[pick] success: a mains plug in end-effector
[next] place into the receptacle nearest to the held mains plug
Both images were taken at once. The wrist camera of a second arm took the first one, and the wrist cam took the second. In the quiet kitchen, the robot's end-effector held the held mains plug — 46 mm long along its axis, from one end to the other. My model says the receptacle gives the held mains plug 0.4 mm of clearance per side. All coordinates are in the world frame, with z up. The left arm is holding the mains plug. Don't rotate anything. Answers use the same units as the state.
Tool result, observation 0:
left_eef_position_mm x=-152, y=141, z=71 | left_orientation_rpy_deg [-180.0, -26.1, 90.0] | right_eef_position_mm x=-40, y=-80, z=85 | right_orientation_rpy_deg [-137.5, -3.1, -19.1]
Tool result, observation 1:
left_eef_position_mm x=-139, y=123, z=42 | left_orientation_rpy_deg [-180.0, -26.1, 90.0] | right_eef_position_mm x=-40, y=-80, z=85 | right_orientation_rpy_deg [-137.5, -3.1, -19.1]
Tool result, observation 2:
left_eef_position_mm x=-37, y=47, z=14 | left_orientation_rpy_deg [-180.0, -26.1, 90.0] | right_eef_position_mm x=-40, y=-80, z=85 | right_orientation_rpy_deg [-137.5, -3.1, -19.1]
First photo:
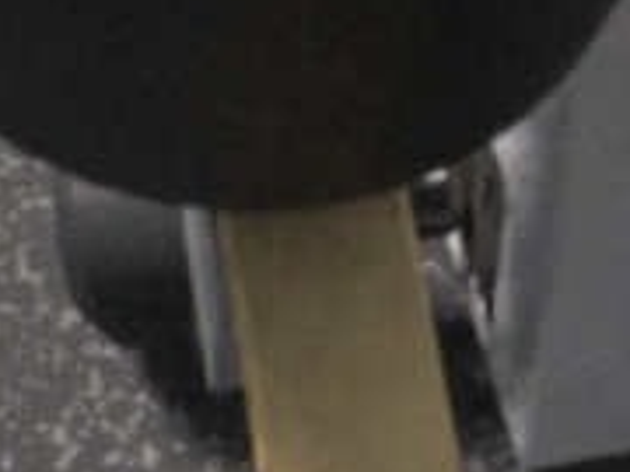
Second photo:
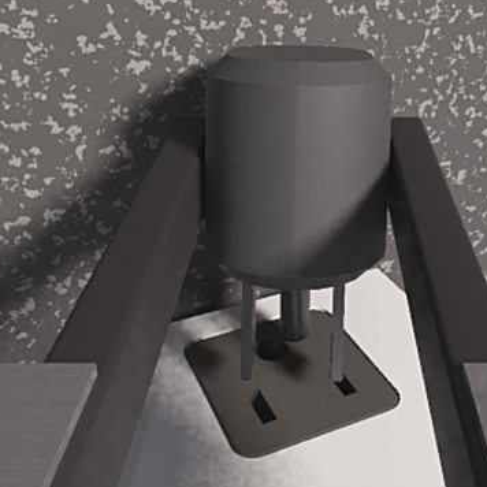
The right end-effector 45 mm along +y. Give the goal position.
x=-40, y=-35, z=85

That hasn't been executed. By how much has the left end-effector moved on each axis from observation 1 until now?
x=102, y=-76, z=-28
